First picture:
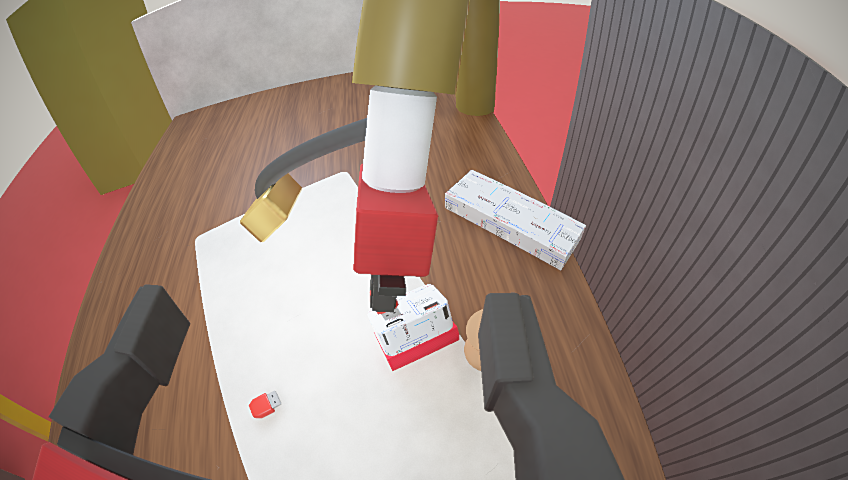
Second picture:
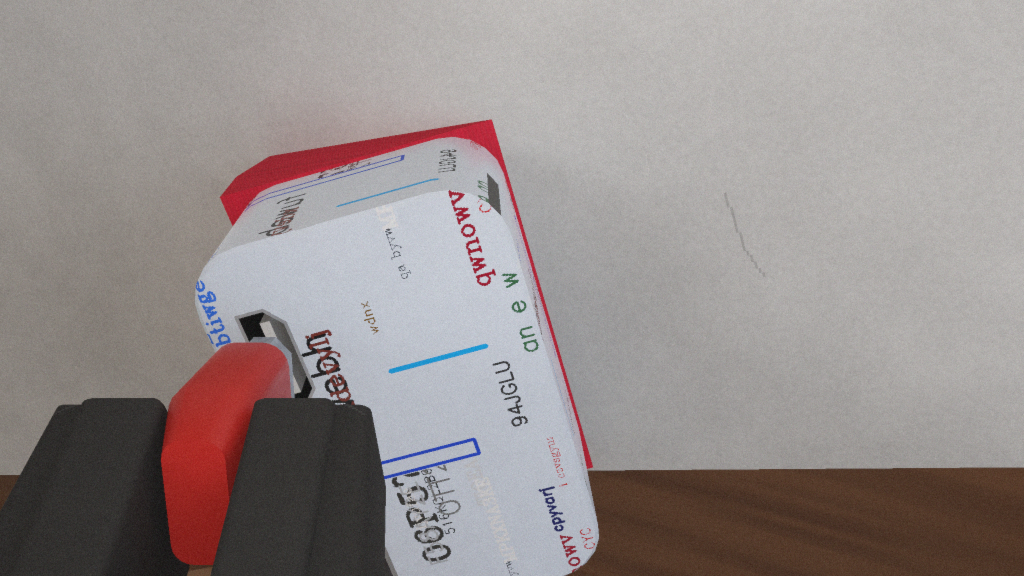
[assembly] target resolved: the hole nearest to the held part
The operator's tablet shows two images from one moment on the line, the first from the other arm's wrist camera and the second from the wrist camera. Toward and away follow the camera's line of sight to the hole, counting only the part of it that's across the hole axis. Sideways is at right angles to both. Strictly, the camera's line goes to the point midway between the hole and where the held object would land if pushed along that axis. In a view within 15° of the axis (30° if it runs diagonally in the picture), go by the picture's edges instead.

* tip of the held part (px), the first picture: (392, 316)
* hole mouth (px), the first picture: (394, 322)
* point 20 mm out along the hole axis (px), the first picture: (387, 303)
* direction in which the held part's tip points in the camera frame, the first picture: [0.38, 0.79, 0.48]
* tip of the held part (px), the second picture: (276, 389)
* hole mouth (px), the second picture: (279, 361)
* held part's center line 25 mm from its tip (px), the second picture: (210, 485)
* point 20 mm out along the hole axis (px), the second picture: (243, 450)
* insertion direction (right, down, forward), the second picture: [-0.04, -0.42, 0.91]
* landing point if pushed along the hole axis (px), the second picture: (285, 365)
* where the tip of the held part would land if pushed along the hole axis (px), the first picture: (395, 321)
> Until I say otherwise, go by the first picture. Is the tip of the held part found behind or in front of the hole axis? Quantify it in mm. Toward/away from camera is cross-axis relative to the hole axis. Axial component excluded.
behind, 1 mm
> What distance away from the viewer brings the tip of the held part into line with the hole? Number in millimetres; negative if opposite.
-1
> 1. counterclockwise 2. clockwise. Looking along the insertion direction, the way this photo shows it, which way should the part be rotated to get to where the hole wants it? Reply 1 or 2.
1
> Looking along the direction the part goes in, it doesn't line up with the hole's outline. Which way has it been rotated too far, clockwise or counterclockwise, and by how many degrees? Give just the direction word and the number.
clockwise 15.7
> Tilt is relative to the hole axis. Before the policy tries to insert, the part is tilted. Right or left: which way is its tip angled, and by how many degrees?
Right, 9.4 degrees
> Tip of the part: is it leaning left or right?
Right.
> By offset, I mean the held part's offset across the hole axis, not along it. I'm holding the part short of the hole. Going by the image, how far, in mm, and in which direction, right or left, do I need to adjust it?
1 mm, left
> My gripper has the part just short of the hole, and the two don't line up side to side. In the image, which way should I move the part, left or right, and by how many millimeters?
Left, 1 mm
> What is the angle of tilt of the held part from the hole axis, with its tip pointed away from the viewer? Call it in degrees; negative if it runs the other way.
1.0
